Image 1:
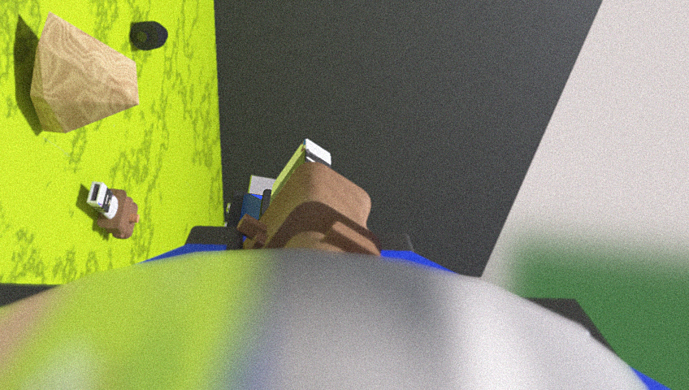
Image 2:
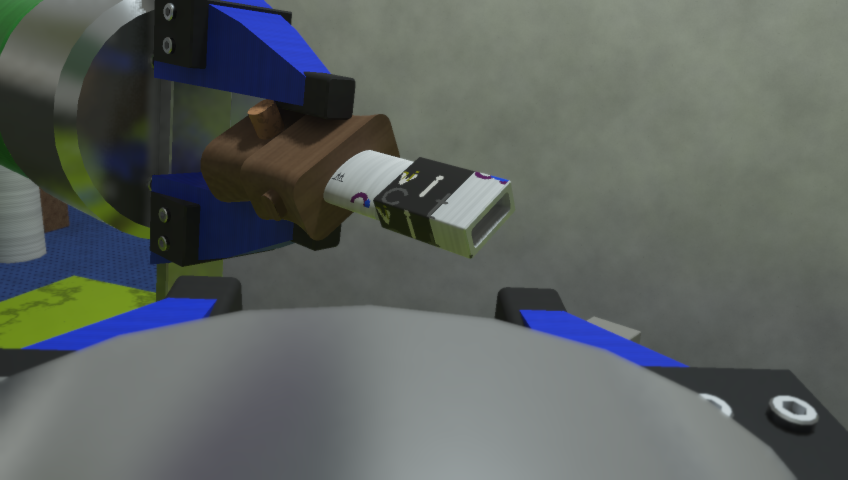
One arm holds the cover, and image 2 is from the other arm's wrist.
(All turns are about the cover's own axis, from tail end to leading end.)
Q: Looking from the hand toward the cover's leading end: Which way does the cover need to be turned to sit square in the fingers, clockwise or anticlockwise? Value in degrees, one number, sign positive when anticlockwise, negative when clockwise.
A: +31
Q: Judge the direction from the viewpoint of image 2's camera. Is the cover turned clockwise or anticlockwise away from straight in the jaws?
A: Anticlockwise
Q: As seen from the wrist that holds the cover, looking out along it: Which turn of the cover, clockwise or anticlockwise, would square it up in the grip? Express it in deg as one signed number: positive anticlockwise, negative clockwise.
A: +31
